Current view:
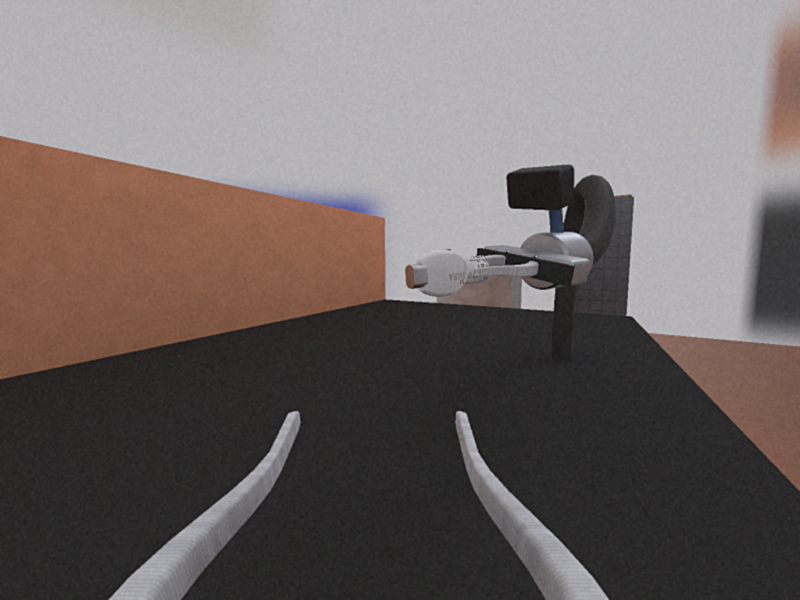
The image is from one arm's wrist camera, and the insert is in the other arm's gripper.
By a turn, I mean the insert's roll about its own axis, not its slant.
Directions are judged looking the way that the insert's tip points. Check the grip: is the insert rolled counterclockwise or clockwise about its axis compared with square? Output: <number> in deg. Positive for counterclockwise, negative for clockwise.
-11
